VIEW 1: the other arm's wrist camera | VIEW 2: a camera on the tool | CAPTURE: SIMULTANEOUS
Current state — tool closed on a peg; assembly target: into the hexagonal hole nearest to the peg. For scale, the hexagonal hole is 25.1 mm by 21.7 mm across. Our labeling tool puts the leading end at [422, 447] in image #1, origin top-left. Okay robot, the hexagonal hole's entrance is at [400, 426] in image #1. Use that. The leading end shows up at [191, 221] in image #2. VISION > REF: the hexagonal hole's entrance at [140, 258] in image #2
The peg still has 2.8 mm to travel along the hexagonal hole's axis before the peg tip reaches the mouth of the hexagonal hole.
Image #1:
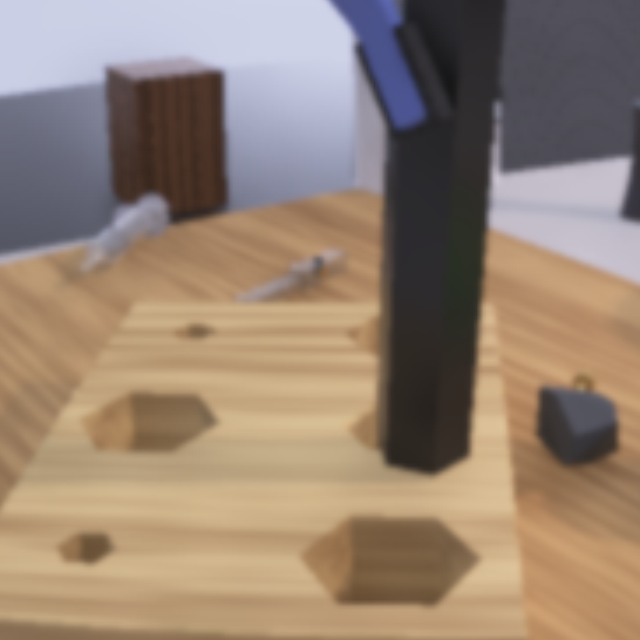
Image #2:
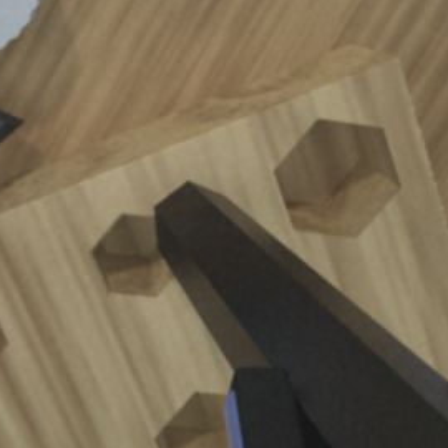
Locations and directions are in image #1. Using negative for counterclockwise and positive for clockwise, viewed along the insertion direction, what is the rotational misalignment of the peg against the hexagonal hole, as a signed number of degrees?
+16°
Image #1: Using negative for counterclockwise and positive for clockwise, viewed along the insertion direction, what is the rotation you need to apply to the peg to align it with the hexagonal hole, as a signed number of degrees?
-16°
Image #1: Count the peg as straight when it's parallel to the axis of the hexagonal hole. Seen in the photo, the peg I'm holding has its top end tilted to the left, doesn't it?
No
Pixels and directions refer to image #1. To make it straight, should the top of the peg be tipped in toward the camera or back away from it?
It should be tipped 7 degrees back away from the camera.
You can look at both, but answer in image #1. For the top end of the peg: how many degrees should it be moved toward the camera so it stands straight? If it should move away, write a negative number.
-7°
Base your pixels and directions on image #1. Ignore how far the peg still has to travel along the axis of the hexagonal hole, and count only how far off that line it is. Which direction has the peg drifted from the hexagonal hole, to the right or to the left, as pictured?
It has drifted to the right.
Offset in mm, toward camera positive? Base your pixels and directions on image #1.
15.8 mm
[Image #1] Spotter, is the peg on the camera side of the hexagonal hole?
Yes
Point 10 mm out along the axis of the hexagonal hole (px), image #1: [400, 387]
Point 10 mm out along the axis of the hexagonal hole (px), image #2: [144, 277]
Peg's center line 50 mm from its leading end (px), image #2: [272, 314]
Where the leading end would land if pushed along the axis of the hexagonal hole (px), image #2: [189, 217]
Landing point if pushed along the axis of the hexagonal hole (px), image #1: [422, 458]
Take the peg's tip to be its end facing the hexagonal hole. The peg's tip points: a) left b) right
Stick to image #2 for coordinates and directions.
a
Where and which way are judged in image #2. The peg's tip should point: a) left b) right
b
